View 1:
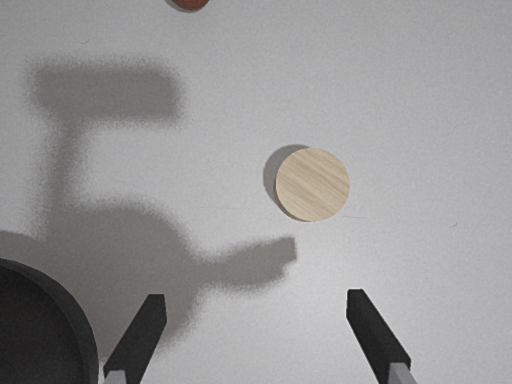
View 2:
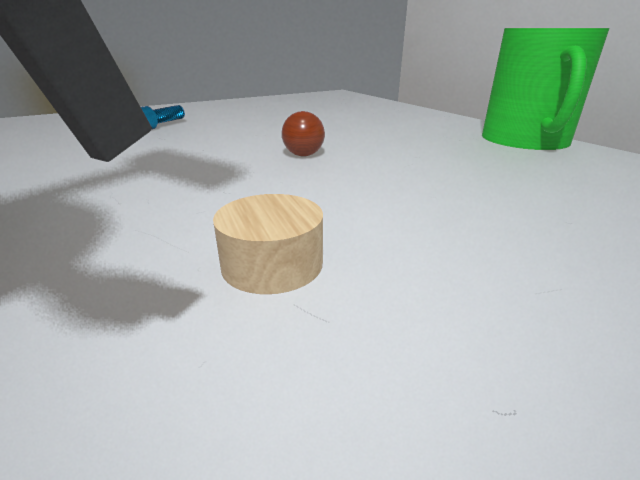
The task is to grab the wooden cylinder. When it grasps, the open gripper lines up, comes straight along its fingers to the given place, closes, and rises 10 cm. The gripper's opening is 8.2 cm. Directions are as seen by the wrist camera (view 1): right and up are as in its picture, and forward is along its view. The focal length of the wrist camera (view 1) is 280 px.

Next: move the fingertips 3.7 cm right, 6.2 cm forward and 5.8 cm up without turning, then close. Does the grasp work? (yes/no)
yes

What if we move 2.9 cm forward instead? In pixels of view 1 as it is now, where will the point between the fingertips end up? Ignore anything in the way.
(256, 284)

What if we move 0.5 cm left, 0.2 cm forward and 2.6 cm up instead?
(245, 247)

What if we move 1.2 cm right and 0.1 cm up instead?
(283, 302)

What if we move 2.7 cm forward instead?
(256, 285)

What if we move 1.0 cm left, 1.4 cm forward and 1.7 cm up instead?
(236, 261)

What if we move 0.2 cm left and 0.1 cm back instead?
(251, 306)

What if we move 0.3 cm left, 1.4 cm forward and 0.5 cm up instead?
(251, 283)
